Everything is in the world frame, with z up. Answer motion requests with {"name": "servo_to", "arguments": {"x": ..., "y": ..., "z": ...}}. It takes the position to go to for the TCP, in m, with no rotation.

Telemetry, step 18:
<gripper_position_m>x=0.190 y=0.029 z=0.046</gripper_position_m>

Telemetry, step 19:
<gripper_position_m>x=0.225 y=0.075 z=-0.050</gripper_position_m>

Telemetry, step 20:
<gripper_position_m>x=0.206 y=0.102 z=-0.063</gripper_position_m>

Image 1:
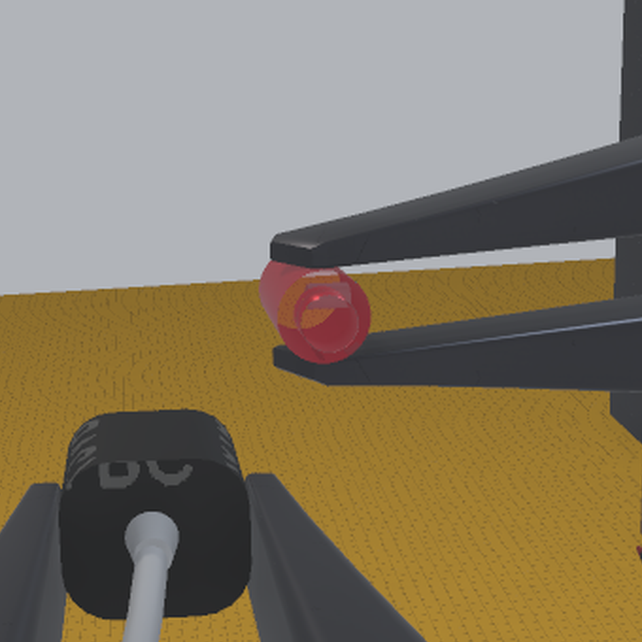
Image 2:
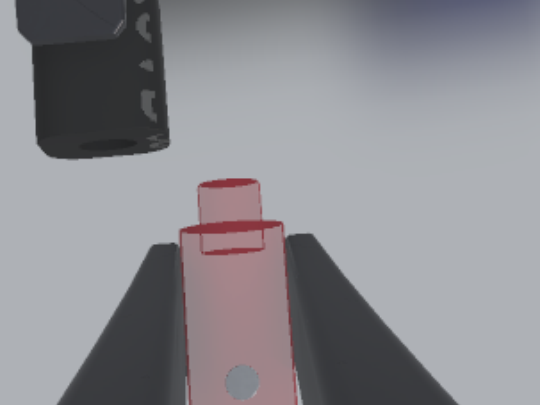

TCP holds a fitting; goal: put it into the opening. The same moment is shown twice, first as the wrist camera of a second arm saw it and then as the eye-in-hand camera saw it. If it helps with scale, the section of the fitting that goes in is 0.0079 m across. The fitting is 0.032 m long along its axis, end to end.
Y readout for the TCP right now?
0.102 m
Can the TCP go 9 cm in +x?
{"name": "servo_to", "arguments": {"x": 0.296, "y": 0.102, "z": -0.063}}
